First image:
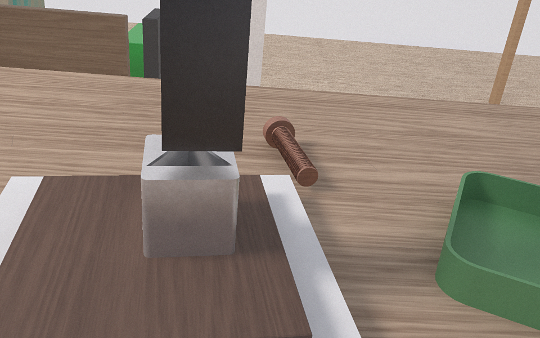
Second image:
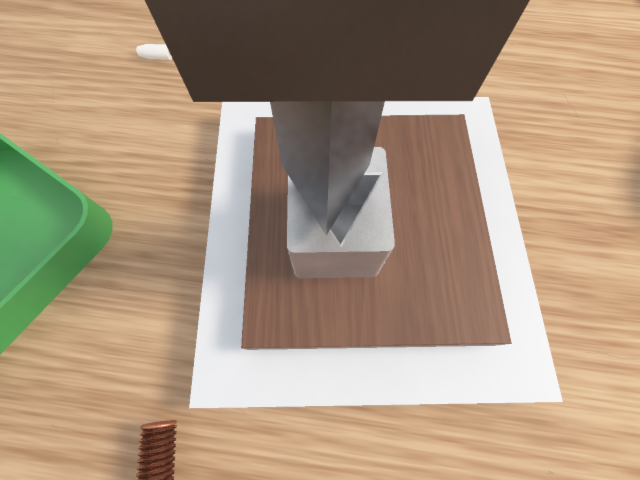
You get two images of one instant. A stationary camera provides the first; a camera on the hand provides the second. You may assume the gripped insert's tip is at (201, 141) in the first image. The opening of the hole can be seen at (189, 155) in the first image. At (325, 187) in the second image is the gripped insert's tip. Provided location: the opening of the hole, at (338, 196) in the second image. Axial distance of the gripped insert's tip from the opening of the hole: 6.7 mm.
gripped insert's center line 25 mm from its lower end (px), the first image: (203, 87)
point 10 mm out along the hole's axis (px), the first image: (190, 134)
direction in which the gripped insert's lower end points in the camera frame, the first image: [-0.09, 0.89, 0.44]
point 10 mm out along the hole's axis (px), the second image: (340, 183)
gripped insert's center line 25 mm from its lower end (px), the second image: (327, 146)
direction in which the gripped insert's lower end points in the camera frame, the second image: [0.00, 0.35, 0.94]
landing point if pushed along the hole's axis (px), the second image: (325, 195)
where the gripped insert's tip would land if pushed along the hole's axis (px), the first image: (201, 155)
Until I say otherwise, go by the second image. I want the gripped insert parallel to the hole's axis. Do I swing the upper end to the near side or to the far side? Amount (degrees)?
0°
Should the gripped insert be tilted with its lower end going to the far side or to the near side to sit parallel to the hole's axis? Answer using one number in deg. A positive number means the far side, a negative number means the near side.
0
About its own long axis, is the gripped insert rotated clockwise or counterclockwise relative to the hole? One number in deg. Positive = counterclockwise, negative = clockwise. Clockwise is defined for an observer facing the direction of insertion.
-1
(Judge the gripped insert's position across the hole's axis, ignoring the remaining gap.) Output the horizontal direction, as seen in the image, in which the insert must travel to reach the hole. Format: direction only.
right
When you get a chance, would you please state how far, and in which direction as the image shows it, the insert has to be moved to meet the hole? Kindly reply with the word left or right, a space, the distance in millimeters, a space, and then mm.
right 5 mm
